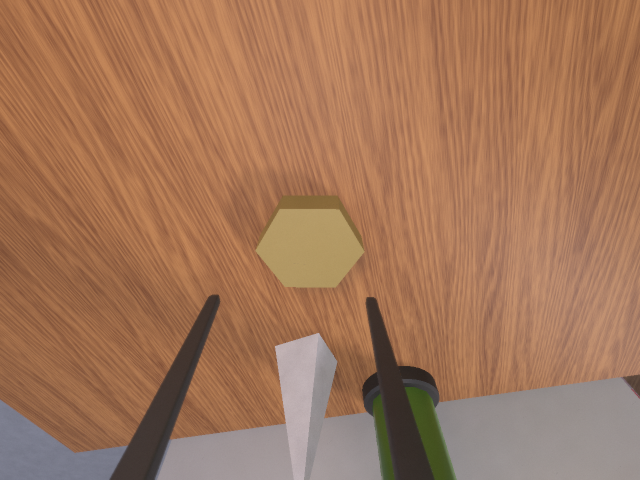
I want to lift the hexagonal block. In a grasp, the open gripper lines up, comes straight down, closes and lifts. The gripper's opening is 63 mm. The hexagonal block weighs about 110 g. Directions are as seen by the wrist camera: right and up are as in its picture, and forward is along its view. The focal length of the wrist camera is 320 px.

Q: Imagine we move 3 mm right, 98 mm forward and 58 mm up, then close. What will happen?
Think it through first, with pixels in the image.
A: Open fingertips: [265, 194] and [351, 196]
Their height above the table: 18 mm
Way in: clear.
Between the pads: nothing. They close 5 mm to the side of it.
Answer: The fingers miss it, and close on air.

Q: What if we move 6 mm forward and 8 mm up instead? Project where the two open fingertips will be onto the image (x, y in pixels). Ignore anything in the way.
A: [223, 277] and [364, 279]

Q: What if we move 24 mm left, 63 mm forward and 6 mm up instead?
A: [213, 270] and [313, 271]

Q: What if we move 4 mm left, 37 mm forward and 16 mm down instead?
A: [234, 316] and [349, 317]

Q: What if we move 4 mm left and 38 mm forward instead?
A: [234, 285] and [348, 287]

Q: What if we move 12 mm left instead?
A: [190, 298] and [337, 300]

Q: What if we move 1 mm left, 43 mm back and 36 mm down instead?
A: [172, 444] and [384, 446]

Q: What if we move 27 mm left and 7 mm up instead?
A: [155, 282] and [302, 284]
